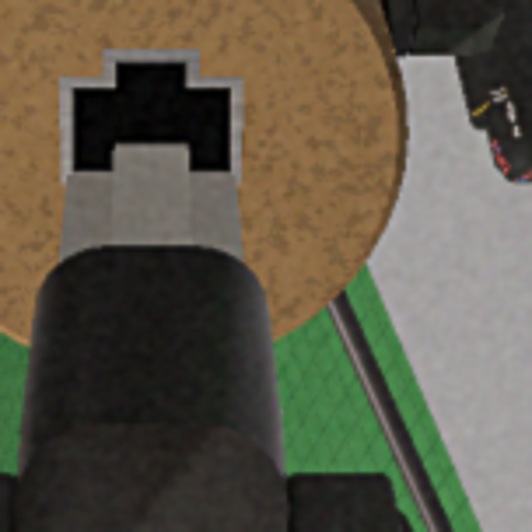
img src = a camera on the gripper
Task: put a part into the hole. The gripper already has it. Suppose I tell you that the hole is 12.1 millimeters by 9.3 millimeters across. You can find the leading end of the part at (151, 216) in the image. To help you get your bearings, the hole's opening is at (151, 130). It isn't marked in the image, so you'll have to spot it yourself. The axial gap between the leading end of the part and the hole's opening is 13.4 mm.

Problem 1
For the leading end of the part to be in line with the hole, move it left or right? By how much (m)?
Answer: 0.0000 m
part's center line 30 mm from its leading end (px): (151, 488)
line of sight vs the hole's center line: 25.6 degrees
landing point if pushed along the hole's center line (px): (151, 130)
